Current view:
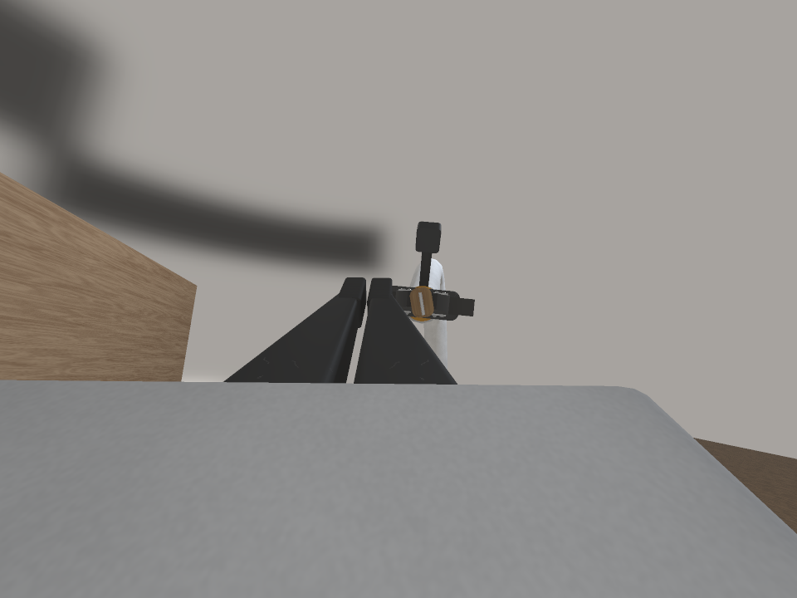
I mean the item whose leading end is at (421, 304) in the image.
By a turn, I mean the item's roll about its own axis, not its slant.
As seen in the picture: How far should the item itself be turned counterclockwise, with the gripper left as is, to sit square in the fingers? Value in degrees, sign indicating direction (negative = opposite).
-15
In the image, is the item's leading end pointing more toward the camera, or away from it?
Toward
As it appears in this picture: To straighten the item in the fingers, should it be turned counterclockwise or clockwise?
Clockwise
